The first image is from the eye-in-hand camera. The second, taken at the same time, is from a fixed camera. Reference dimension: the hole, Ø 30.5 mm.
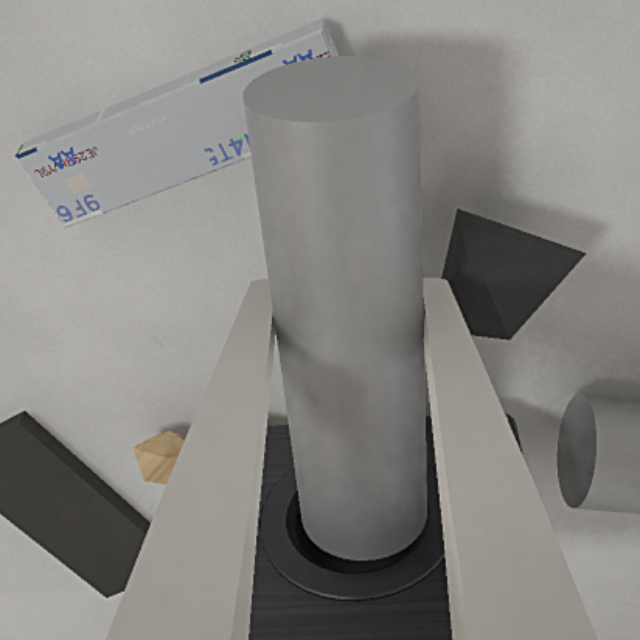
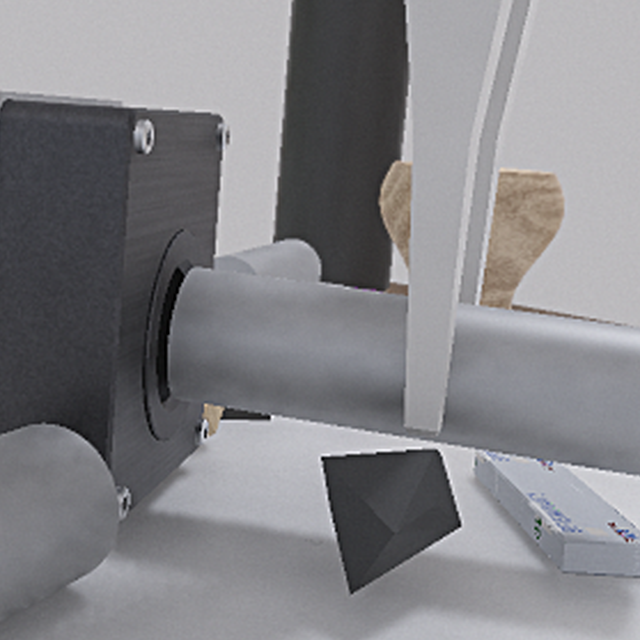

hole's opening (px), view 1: [357, 514]
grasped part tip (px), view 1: [364, 510]
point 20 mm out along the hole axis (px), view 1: [350, 455]
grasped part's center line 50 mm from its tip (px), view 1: [350, 339]
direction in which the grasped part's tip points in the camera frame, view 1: [0.08, 0.81, 0.59]
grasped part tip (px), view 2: [187, 333]
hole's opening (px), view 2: [178, 335]
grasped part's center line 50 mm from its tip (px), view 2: [414, 367]
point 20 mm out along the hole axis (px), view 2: [266, 345]
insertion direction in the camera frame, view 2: [-0.96, -0.10, 0.26]
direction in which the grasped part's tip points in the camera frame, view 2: [-0.95, -0.13, 0.28]
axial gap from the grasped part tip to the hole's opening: 2.5 mm
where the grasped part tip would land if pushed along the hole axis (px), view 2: [176, 331]
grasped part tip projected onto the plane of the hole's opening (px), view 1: [364, 517]
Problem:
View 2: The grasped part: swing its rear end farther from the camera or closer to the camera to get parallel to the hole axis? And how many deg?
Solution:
farther, 1 degree
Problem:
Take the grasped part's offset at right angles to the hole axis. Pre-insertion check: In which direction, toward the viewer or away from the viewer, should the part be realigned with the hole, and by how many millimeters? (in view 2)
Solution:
Away from the viewer, 2.0 mm
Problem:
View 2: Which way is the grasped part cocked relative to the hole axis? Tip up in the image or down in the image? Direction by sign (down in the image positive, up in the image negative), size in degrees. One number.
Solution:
-2
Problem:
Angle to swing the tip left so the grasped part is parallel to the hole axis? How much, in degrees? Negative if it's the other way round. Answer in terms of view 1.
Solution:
-1
